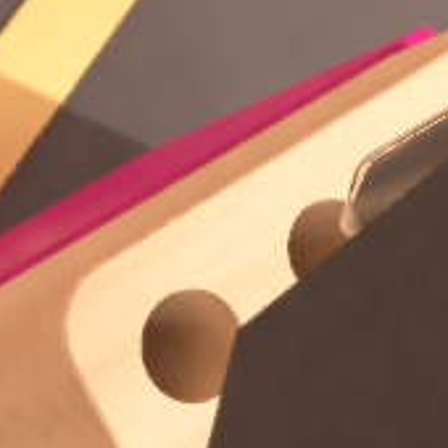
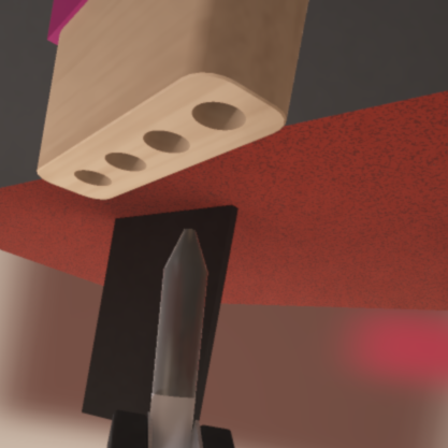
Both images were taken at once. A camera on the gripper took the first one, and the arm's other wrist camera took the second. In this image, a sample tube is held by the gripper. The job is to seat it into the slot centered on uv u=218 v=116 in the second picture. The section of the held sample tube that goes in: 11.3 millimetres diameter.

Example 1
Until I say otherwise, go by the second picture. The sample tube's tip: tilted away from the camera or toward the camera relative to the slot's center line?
Toward

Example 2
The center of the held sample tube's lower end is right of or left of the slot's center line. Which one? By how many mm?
Left, 2.0 mm

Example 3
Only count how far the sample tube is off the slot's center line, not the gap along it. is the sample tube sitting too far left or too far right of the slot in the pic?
too far left

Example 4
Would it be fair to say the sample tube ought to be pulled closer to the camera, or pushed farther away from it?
pulled

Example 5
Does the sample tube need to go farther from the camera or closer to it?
Closer to the camera, by 11.6 mm.

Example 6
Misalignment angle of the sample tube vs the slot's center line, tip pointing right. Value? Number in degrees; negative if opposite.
-5
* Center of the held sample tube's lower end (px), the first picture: [352, 224]
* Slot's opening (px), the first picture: [193, 345]
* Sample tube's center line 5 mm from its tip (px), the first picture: [375, 212]
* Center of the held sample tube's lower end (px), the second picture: [189, 230]
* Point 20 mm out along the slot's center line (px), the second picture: [203, 203]
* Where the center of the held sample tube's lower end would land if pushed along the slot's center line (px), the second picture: [206, 138]
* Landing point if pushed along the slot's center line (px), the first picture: [245, 259]
